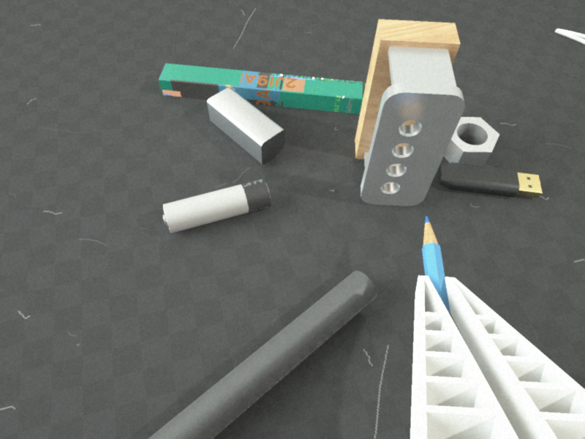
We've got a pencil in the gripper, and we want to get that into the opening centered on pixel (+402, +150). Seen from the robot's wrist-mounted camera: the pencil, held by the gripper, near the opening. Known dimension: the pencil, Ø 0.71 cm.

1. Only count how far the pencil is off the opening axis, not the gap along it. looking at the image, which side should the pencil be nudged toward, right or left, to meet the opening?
left
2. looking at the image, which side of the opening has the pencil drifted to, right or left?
right
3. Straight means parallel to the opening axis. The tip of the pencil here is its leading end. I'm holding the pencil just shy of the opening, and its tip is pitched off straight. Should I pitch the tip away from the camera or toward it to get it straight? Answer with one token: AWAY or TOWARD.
TOWARD
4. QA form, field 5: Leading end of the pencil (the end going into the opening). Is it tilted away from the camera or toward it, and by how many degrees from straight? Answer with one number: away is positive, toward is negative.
5.0°
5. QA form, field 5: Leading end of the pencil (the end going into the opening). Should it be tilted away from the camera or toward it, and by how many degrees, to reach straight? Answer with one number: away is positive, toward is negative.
-5.0°
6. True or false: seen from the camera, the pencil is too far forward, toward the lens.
False
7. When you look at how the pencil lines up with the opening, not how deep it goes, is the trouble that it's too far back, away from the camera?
Yes
